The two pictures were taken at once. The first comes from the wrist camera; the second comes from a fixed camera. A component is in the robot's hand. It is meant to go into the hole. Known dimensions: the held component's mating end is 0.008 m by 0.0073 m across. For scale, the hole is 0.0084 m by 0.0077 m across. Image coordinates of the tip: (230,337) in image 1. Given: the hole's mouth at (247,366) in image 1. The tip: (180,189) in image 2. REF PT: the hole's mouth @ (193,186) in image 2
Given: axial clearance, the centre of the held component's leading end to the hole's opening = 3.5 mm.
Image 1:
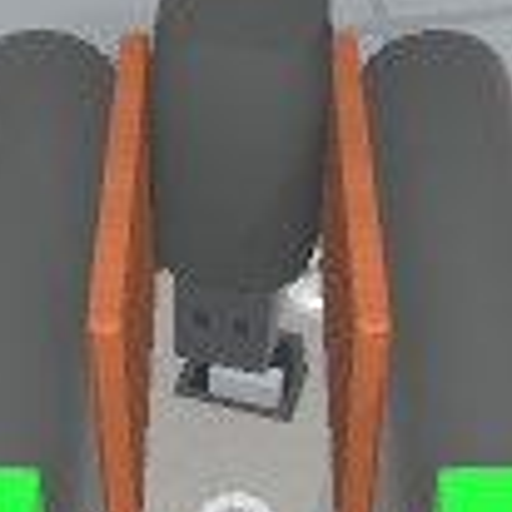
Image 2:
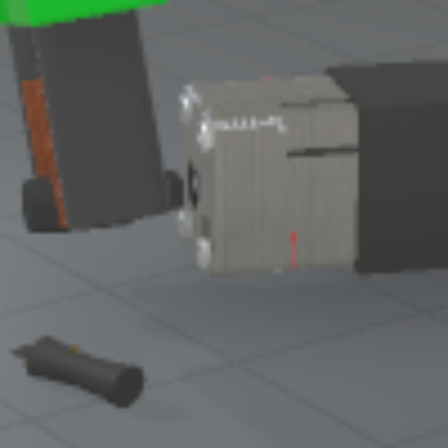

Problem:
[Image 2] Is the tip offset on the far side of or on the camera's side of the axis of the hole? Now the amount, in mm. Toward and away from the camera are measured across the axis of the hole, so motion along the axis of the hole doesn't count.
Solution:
camera's side, 1 mm
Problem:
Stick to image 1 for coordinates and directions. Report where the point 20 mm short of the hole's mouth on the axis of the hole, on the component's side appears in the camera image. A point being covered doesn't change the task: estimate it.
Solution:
(256,209)
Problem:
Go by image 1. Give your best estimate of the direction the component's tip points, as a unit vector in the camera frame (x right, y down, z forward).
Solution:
[-0.03, 0.81, 0.59]
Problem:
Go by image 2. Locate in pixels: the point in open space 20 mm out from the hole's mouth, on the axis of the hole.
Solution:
(107,192)
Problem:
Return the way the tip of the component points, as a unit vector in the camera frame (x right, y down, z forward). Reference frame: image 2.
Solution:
[0.97, -0.11, 0.23]
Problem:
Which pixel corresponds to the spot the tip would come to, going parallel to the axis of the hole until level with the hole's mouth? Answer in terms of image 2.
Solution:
(194,188)
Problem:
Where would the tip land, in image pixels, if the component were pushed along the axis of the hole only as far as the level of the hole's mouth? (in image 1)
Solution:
(229,362)
